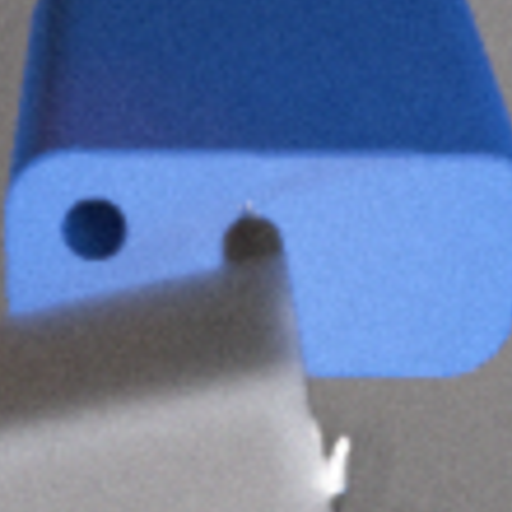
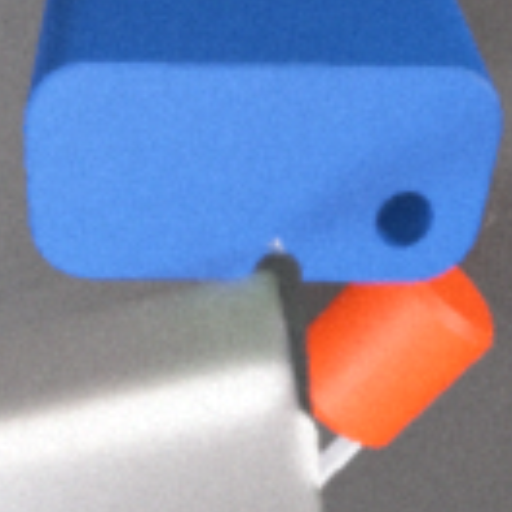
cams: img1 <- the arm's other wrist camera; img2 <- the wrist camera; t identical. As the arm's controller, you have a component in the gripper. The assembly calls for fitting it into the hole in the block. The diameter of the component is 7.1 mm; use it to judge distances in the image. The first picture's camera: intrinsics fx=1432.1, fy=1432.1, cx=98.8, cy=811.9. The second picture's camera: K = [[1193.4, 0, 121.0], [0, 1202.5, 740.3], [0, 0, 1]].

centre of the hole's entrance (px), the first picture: (94, 229)
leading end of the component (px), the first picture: (245, 204)
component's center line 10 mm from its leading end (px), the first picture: (251, 248)
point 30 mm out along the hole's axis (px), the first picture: (86, 370)
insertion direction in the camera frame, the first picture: [0.03, -0.76, 0.65]
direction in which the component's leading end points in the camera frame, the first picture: [-0.01, -0.76, 0.65]
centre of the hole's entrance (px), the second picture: (404, 220)
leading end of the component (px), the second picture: (274, 242)
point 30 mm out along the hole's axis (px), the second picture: (435, 337)
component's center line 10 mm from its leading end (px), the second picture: (276, 278)
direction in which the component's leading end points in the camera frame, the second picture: [0.06, -0.75, 0.65]
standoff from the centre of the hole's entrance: 0 mm
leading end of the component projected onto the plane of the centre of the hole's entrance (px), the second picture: (274, 242)
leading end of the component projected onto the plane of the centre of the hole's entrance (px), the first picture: (245, 204)
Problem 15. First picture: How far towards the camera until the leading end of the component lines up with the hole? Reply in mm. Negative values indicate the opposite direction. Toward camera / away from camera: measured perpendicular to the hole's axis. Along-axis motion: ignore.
-2
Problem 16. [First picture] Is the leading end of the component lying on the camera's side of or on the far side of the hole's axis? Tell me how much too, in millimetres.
2 mm to the camera's side
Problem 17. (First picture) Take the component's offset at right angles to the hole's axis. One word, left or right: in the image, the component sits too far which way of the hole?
right
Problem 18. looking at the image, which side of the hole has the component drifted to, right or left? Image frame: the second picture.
left
